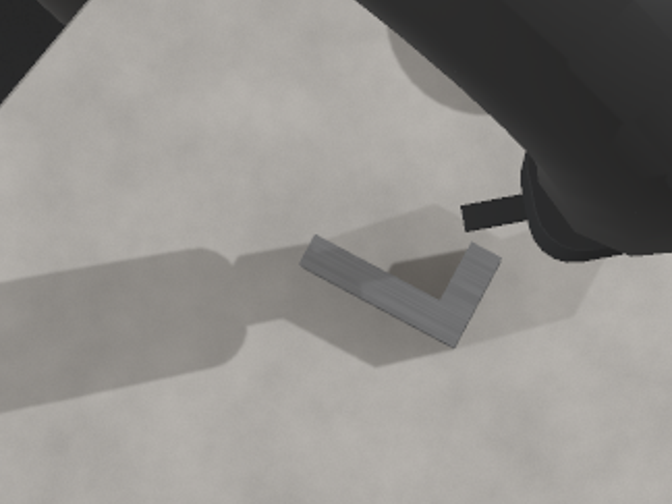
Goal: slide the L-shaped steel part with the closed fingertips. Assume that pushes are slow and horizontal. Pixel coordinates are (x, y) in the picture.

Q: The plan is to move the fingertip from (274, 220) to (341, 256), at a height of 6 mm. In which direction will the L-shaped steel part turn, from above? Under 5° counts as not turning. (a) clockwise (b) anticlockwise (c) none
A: c
